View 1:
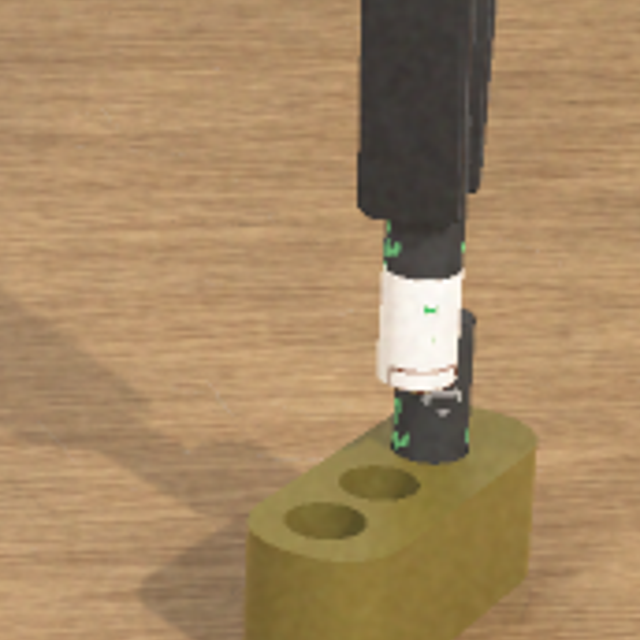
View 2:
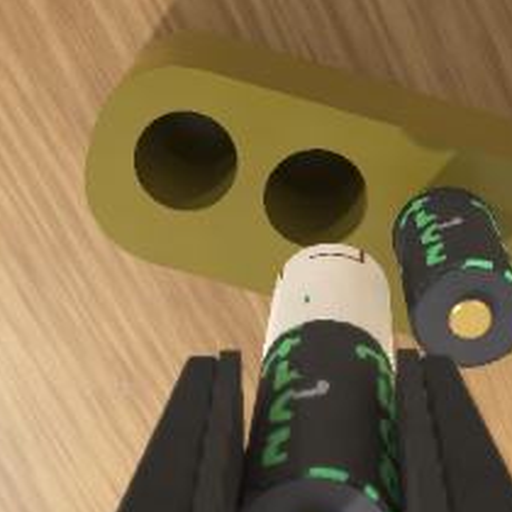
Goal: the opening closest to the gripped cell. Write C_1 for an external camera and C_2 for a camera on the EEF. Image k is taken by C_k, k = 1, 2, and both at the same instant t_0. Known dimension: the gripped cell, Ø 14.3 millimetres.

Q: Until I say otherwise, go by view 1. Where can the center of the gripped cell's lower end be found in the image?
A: [416, 376]
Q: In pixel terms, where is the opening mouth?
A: [379, 483]
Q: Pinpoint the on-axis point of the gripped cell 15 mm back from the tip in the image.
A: [420, 300]
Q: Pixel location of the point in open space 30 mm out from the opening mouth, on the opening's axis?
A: [387, 329]
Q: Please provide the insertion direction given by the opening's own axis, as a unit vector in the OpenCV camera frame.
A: [-0.04, 0.96, 0.28]
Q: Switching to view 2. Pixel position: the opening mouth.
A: [315, 199]
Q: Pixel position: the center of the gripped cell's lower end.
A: [332, 294]
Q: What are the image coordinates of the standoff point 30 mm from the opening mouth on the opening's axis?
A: [316, 283]
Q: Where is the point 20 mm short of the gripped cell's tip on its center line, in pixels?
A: [327, 370]
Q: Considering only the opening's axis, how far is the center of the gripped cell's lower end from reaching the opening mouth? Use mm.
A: 21.0 mm
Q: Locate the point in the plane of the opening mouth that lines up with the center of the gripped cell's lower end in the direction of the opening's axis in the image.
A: [329, 234]
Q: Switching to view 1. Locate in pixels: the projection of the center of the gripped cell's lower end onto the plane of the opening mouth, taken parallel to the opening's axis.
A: [410, 482]
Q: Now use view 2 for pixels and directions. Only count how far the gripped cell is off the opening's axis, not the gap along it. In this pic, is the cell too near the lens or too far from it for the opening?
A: Too far
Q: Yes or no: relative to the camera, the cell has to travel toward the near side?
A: Yes
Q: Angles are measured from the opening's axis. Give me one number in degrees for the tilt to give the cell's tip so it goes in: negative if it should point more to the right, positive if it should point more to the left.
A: +2.5°
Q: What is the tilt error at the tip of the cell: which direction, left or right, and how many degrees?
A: Right, 2.5°
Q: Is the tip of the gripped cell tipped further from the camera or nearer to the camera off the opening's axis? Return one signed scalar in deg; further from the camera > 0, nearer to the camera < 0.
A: -0.6
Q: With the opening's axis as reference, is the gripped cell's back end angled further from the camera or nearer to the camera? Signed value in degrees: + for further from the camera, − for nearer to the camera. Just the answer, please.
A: 0.6
